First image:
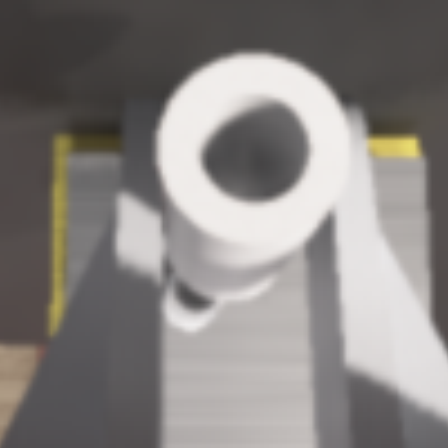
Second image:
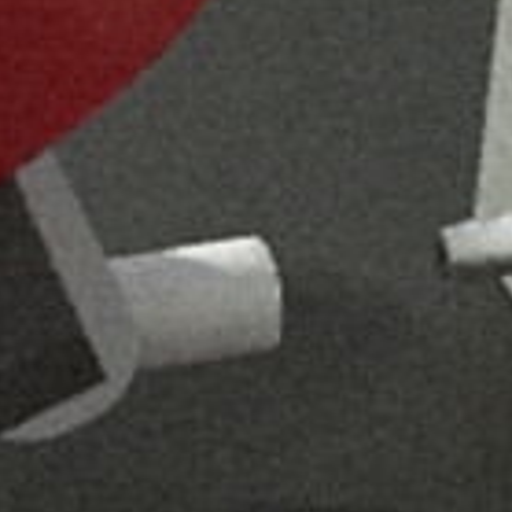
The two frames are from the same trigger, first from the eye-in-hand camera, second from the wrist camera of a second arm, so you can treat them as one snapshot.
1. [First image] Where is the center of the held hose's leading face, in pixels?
(227, 239)
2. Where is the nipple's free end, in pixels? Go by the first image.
(197, 289)
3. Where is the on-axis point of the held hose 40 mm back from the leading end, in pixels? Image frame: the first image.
(248, 170)
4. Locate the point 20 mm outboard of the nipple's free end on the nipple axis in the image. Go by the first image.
(207, 270)
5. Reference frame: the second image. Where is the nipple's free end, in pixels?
(441, 255)
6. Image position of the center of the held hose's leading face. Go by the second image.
(263, 293)
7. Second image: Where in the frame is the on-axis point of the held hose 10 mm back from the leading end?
(178, 307)
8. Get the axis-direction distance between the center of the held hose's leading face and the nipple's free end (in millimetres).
19.9 mm
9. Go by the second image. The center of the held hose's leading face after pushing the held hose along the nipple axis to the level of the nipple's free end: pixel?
(432, 270)
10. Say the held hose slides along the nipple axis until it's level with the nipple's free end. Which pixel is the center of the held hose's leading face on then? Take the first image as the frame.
(214, 262)
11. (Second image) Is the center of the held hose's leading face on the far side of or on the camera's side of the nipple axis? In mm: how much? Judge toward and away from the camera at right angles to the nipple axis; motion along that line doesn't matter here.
Far side, 3.6 mm
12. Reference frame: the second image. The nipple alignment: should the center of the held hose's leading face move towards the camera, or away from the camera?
Towards
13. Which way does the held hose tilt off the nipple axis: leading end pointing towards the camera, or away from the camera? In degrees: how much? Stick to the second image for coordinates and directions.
Away, 2 degrees
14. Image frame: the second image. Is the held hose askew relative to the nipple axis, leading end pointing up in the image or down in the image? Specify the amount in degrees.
Up, 1 degree
